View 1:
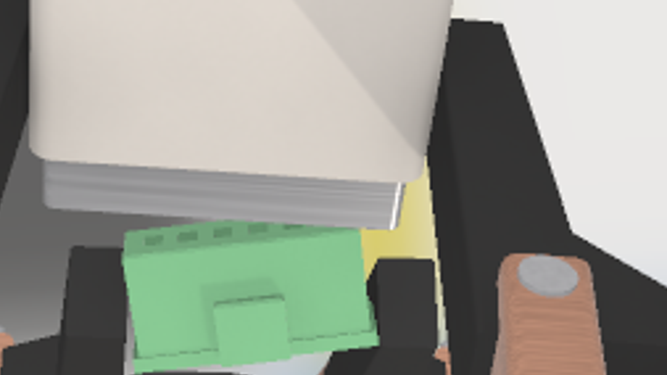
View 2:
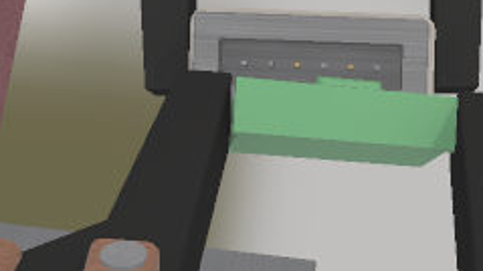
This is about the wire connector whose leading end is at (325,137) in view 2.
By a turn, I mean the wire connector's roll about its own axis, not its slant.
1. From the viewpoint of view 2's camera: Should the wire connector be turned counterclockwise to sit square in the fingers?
no
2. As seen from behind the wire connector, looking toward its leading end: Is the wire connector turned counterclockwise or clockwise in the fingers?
counterclockwise
